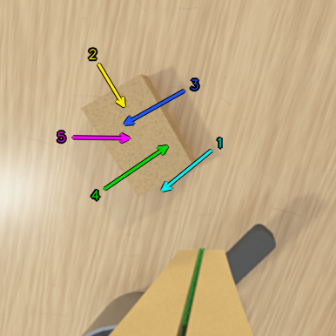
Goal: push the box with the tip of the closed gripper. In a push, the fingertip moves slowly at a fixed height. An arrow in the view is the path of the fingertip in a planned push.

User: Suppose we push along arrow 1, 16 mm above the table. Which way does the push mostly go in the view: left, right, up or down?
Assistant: left

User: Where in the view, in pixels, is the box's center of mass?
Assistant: (143, 137)

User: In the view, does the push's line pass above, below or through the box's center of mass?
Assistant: Below it

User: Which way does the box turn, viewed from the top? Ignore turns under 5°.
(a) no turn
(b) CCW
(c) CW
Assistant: c
